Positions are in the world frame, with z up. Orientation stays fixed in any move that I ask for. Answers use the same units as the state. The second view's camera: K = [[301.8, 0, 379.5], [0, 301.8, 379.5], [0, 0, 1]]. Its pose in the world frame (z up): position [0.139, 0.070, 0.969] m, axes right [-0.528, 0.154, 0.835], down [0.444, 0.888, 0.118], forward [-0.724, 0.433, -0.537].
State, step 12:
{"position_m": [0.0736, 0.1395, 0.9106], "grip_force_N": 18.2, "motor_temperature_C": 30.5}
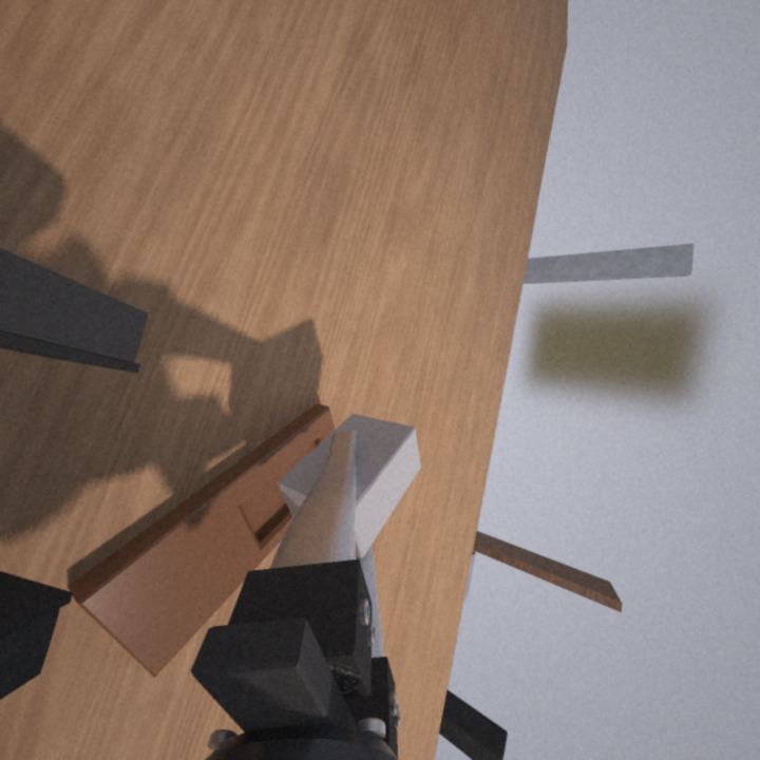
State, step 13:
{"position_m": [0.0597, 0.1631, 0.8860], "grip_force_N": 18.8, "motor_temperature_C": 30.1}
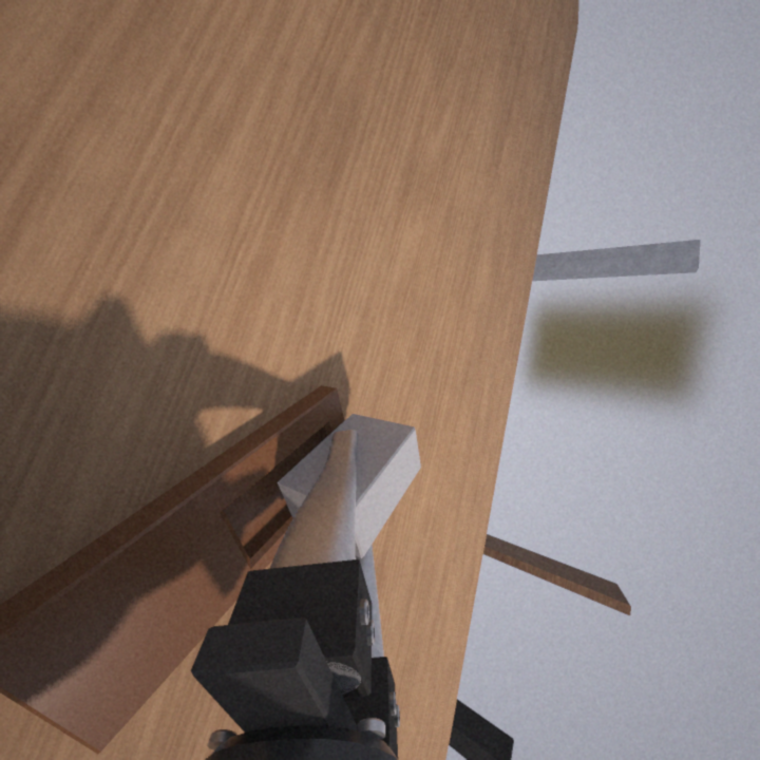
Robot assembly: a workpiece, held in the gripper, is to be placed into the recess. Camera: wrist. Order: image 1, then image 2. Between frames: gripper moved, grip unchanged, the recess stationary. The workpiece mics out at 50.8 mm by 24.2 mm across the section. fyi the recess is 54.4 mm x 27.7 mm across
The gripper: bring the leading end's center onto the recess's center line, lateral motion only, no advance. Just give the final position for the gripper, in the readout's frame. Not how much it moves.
[0.0776, 0.1627, 0.8860]

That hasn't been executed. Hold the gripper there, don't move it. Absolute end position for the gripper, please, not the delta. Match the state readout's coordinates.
[0.0597, 0.1631, 0.8860]
